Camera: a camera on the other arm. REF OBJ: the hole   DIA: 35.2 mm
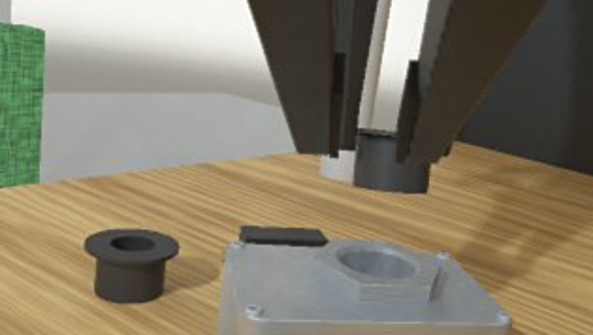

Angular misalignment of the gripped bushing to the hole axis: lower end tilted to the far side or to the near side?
Near side
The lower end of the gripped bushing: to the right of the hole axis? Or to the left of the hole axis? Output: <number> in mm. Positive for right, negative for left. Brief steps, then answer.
Lower end at x=390, y=188, hole at x=378, y=260
Gap along the axis ≈ 33.1 mm
Pushed straight in, it lands at x=378, y=257
Its miss has a component of 0.9 px left
Scale that way ≈ 2.18 px/mm
Offset = 0.9 / 2.18 = 0.4 mm
Final answer: -0.4
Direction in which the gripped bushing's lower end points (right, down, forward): [-0.09, 0.99, 0.08]
